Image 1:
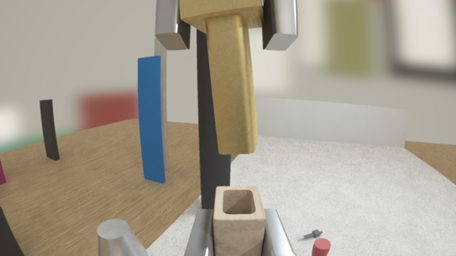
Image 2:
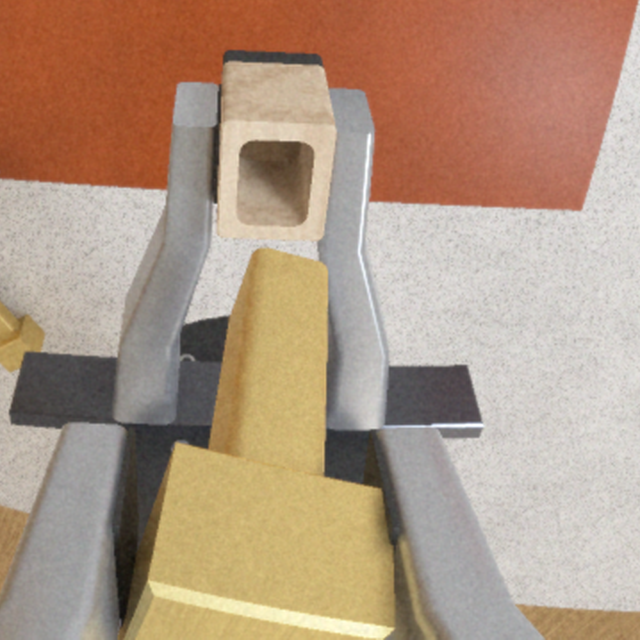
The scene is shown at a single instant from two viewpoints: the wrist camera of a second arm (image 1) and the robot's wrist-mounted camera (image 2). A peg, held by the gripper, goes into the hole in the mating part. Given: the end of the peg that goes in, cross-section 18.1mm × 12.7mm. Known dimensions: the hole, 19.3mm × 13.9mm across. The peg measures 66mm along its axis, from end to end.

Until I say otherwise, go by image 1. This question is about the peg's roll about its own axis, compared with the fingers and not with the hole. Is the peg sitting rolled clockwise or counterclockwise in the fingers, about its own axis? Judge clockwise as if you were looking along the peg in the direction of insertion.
clockwise
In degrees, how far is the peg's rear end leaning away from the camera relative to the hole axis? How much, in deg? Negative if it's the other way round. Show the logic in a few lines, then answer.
If it were straight, the peg would be seen about 70° from end-on
It's seen about 72° from end-on
Its rear end leans 72 - 70 = 2° away from the camera, so its tip points toward the camera
Final answer: 2
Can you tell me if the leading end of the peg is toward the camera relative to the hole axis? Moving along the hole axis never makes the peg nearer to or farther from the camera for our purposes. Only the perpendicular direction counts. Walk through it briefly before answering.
Image 1: tip at [239, 145], hole at [238, 200]
Image 2: tip at [277, 296], hole at [274, 184]
Let g be the gap along the axis, d the offset away from image 1's camera, and s the offset to the right in image 1
s ≈ 0.0 mm
In image 1 it looks 20.5 mm out along the axis: 0.82 g + 0.57 d = 20.5
In image 2 it looks 18.3 mm out along the axis: 0.56 g - 0.81 d + 0.15 s = 18.3
Solving: g = 27.5 mm, d = -3.6 mm
Final answer: yes
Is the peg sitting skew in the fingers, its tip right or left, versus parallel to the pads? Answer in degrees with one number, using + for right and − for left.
6
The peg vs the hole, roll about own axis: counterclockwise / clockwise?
clockwise
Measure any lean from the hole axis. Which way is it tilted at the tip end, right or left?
right
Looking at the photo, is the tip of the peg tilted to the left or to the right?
To the right.
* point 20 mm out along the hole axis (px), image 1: [239, 160]
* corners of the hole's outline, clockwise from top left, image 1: [223, 189], [251, 189], [256, 213], [222, 214]
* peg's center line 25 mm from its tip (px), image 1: [233, 78]
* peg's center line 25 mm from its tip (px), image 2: [267, 407]
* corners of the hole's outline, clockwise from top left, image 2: [239, 139], [316, 142], [306, 227], [235, 224]
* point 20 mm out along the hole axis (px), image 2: [278, 251]
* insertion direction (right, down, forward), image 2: [0.01, -0.50, 0.86]
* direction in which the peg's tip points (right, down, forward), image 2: [0.11, -0.46, 0.88]
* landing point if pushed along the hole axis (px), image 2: [271, 200]
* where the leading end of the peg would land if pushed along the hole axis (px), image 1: [238, 205]
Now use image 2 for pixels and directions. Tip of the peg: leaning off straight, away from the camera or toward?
Away
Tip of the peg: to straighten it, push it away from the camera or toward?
Toward
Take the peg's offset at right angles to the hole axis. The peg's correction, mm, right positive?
0.7 mm
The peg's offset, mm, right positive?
-0.7 mm
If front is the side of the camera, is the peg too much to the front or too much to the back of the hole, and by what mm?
Too much to the back, 3.4 mm.
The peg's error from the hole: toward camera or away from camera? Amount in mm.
Away from camera, 3.4 mm.
